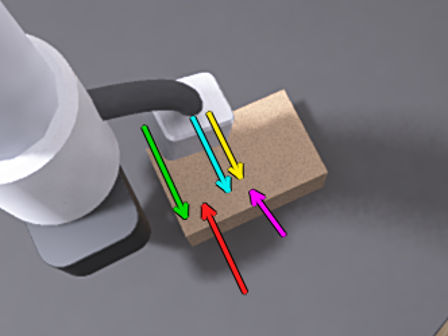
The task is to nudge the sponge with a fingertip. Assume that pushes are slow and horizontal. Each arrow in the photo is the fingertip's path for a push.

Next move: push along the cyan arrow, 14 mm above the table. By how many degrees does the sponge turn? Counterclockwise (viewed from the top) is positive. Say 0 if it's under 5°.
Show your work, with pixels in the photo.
The push goes from (192, 118) to (227, 190).
In the photo, it goes mostly down.
The center of mass is at (237, 168).
The push's line passes left of the center of mass.
Pushing down, left of the center of mass, turns it counterclockwise.
Answer: 24
